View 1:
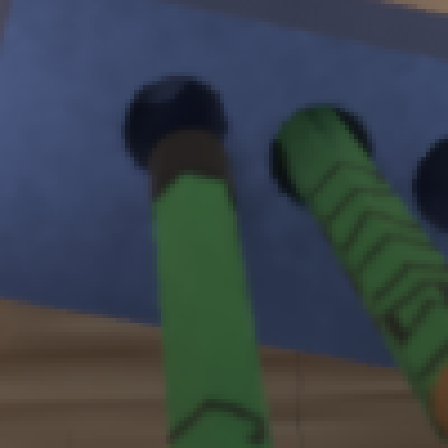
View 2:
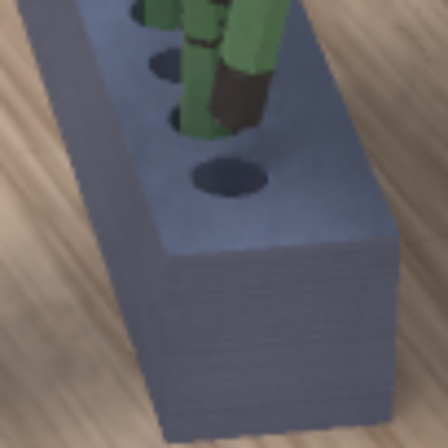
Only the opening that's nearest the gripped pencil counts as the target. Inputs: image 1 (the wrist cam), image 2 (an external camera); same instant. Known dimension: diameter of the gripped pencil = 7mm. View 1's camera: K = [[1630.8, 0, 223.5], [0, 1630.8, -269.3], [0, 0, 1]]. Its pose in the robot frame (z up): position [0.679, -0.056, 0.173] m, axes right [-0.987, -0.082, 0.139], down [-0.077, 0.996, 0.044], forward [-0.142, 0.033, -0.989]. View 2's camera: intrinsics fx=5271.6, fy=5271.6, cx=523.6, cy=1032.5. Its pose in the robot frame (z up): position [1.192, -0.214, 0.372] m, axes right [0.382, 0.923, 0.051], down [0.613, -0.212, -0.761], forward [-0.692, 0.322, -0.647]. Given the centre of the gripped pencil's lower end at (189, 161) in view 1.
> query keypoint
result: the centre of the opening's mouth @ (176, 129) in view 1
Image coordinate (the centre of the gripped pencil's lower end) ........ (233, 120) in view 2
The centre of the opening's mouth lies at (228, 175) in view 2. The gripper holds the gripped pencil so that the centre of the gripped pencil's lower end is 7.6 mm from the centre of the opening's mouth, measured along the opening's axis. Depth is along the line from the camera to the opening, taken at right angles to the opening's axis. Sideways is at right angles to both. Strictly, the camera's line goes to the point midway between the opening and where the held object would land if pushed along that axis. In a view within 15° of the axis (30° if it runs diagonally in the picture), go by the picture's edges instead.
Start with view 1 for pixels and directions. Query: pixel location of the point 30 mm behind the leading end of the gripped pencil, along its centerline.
(213, 371)
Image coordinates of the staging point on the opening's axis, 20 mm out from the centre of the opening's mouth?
(204, 202)
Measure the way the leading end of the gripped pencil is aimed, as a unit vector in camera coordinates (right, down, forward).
[-0.08, -0.22, 0.97]
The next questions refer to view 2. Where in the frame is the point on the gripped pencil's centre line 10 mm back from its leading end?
(249, 49)
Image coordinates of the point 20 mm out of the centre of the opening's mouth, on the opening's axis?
(231, 32)
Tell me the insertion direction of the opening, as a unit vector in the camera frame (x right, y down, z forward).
[-0.05, 0.76, 0.65]
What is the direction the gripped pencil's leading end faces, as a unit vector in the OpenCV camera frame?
[-0.23, 0.76, 0.61]
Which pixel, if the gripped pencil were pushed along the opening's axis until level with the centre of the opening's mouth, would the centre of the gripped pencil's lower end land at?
(232, 173)
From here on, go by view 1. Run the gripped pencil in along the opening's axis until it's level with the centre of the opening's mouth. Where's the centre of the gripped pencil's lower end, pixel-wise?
(179, 135)
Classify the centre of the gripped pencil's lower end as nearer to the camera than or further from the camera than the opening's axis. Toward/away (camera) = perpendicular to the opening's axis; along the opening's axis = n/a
further
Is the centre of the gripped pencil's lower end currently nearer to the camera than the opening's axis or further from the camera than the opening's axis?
further
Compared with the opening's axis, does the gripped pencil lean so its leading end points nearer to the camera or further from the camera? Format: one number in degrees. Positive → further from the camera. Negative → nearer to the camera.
-8
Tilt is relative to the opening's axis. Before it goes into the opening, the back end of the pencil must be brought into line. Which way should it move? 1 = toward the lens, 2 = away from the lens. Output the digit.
1
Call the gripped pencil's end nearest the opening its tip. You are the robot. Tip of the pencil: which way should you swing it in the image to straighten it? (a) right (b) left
b
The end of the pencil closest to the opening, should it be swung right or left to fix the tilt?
It should be swung left.
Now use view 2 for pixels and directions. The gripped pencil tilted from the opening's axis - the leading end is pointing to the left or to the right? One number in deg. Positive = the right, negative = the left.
-11
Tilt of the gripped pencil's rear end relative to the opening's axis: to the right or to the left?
right
